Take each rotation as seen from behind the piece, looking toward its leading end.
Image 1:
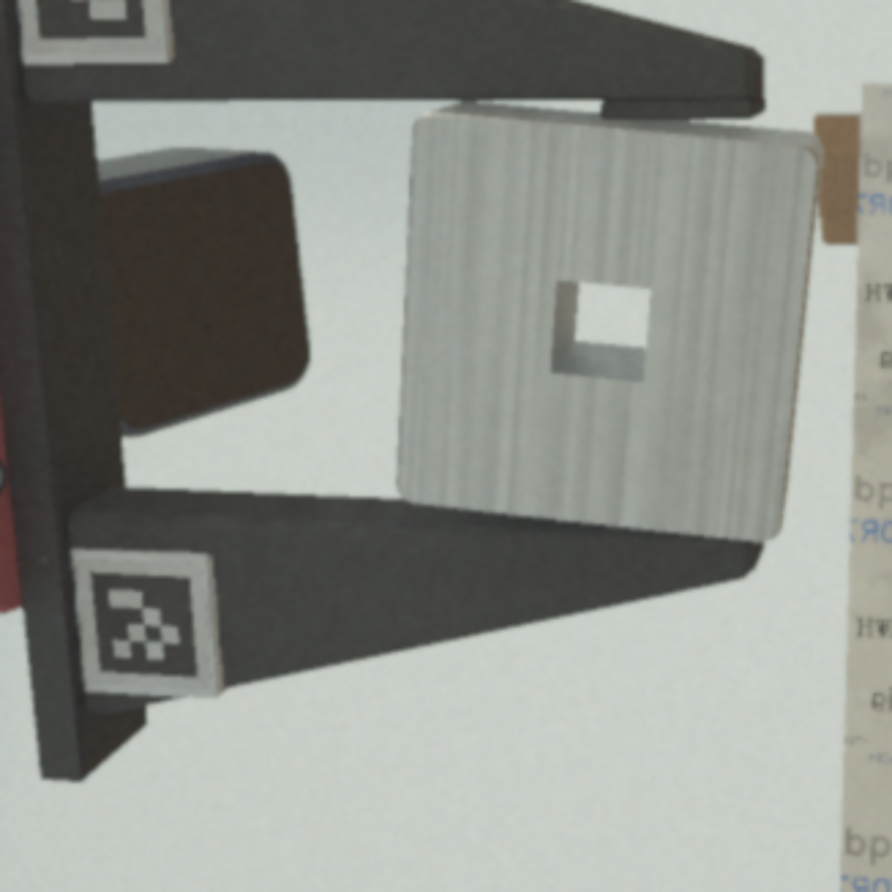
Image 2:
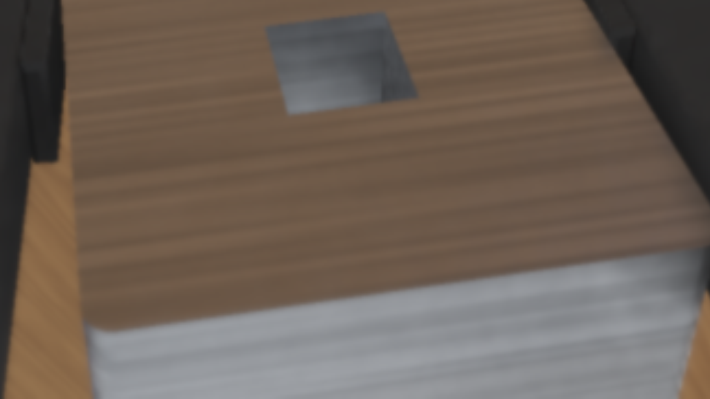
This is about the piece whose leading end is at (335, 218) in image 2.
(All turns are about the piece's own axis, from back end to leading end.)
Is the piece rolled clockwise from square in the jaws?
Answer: No
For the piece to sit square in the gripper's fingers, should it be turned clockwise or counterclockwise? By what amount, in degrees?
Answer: Clockwise, 5°
